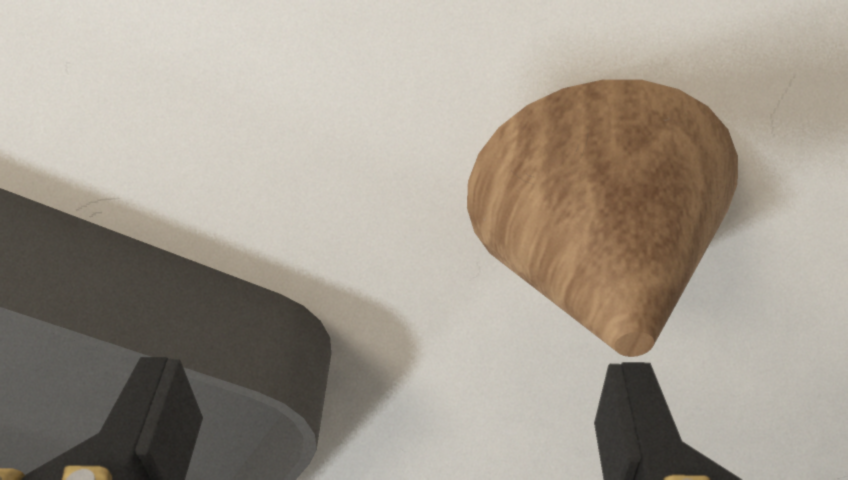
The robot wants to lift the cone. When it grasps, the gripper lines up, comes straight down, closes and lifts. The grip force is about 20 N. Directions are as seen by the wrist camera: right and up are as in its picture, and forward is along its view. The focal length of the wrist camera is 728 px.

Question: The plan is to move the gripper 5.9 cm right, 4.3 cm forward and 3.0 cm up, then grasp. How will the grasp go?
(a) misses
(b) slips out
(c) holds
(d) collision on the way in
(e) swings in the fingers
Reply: a

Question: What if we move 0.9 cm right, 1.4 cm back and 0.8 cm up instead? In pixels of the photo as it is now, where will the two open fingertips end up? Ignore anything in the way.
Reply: (221, 357) and (674, 361)

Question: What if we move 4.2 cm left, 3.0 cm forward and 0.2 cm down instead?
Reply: (53, 371) and (384, 375)
